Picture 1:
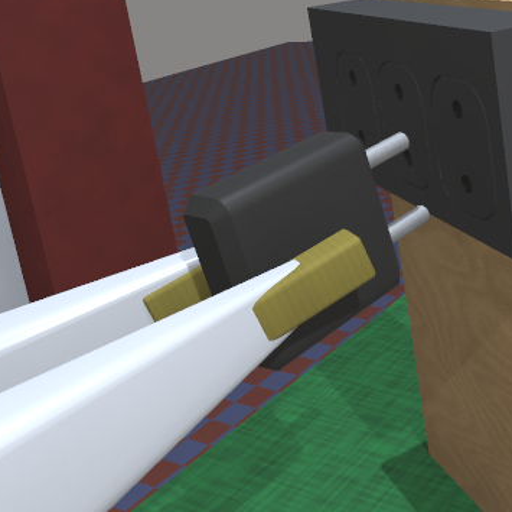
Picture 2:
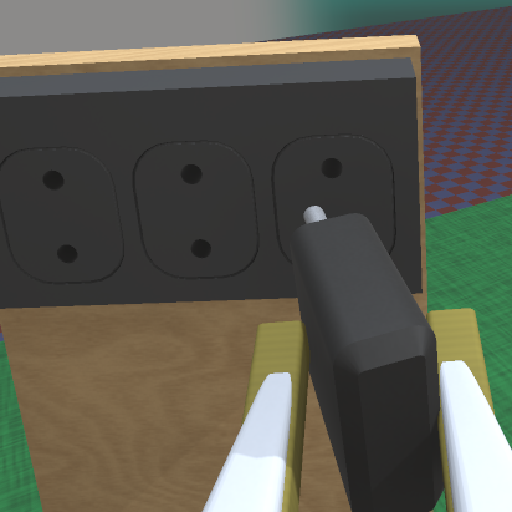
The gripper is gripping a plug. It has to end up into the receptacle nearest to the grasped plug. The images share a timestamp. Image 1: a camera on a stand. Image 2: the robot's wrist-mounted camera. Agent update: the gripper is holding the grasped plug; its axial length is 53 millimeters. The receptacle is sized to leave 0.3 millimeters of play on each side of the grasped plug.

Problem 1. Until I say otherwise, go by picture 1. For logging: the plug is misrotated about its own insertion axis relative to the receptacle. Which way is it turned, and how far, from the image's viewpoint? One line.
counterclockwise 3 degrees
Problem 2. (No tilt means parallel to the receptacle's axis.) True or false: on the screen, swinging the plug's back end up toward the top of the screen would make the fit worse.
False
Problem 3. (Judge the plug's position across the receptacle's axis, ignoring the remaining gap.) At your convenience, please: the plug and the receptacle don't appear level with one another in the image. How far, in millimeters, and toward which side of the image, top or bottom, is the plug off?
Toward the bottom, 4 mm
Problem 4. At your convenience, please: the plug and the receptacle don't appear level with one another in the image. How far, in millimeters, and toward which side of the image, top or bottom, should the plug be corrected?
Toward the top, 4 mm
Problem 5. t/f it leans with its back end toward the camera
true
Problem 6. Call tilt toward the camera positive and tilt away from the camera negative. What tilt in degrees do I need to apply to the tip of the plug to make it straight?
+14°
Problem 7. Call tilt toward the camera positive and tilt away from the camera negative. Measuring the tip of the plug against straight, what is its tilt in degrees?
-14°
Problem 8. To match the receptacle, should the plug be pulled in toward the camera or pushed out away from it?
Pulled in
